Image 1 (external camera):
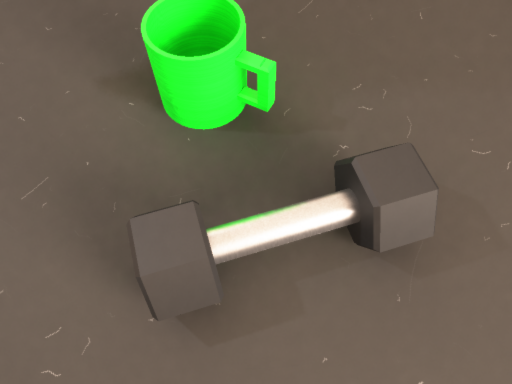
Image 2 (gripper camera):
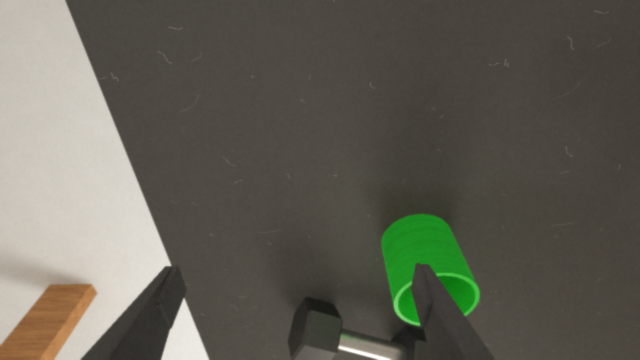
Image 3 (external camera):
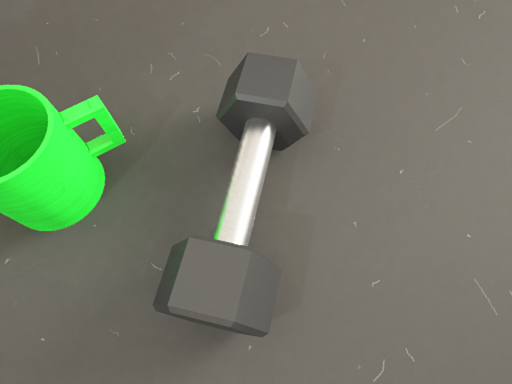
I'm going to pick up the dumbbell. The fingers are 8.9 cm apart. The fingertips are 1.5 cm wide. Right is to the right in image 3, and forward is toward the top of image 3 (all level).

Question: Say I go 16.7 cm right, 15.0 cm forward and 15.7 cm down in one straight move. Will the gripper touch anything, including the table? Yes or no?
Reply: Yes
